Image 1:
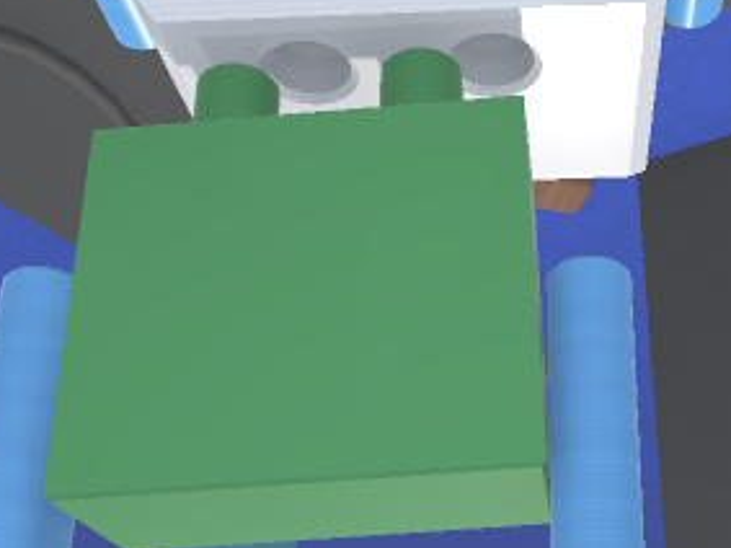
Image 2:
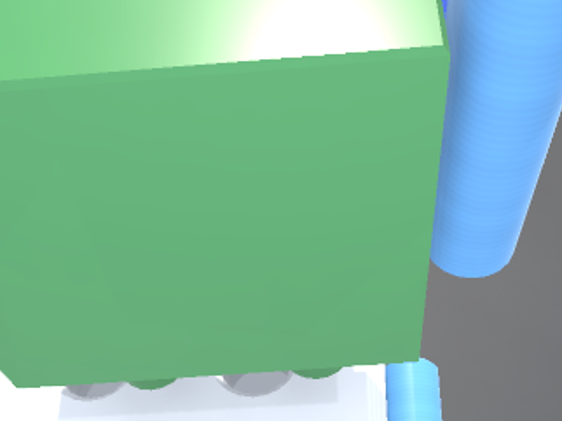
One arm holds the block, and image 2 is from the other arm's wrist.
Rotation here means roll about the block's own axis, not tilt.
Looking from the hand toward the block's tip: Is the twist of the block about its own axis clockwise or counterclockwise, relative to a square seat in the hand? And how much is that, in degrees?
counterclockwise, 1.9°
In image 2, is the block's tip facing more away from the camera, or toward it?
away
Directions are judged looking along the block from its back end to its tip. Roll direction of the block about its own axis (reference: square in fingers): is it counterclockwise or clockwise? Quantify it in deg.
counterclockwise, 1.9°
